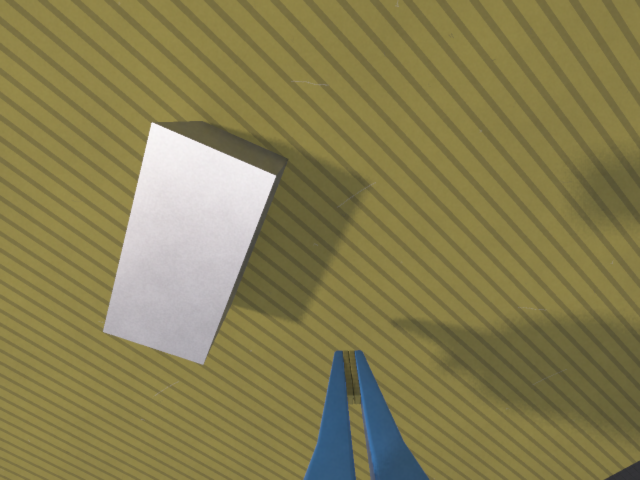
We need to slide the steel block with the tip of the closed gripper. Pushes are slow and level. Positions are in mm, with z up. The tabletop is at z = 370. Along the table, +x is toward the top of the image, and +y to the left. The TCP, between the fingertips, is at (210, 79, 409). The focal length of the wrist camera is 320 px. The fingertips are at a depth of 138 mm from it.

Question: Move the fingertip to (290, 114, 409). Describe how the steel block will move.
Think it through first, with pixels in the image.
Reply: The push goes from (348, 353) to (251, 165).
In the image, it goes mostly up.
The center of mass is at (202, 238). Projected to the push's height, it's at (188, 254).
The push's line passes right of the center of mass.
Pushing up, right of the center of mass, turns it counterclockwise.
Answer: It slides, and turns counterclockwise by about 15° (seen from above).

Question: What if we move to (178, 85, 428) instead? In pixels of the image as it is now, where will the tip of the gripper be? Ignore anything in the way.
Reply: (334, 449)

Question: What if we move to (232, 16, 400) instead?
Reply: (492, 298)

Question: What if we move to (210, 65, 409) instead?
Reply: (379, 353)
